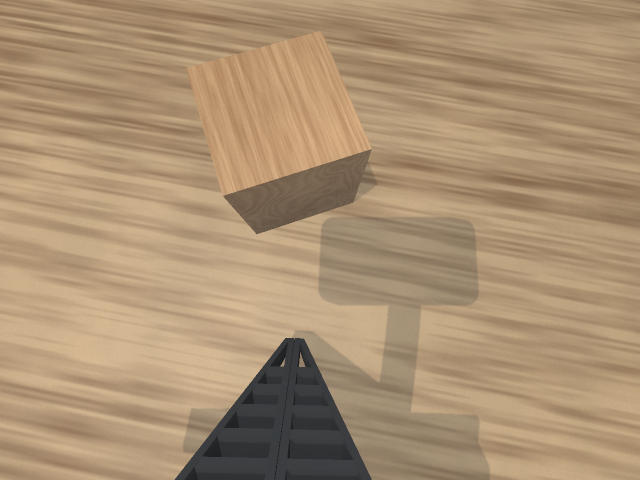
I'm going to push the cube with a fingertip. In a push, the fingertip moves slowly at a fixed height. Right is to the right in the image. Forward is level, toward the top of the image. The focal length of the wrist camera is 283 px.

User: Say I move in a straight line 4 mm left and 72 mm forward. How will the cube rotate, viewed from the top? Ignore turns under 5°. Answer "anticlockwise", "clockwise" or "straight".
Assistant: straight
